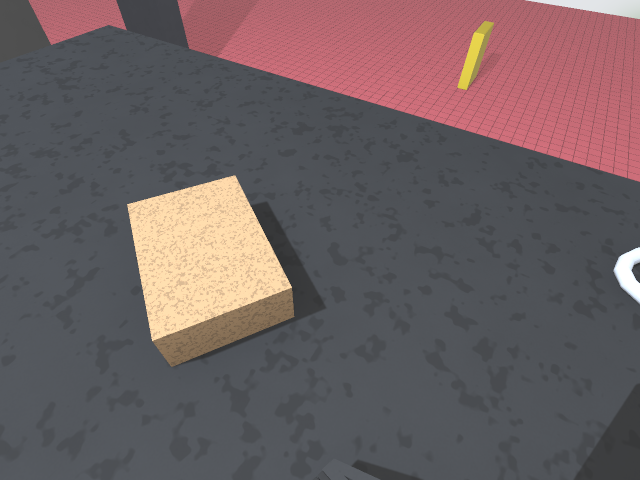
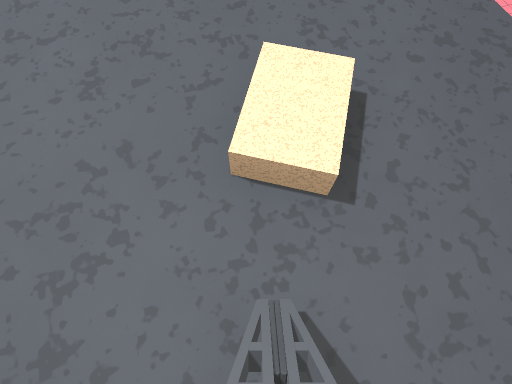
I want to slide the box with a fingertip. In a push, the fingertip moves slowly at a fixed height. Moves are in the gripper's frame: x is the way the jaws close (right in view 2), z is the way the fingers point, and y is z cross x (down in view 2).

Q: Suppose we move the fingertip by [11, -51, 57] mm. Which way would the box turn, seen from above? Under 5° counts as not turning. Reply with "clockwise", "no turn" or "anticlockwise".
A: no turn

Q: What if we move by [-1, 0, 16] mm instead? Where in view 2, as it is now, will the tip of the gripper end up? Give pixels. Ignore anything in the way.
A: [269, 283]

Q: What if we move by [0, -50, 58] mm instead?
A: [269, 156]

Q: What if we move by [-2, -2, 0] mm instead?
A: [268, 303]
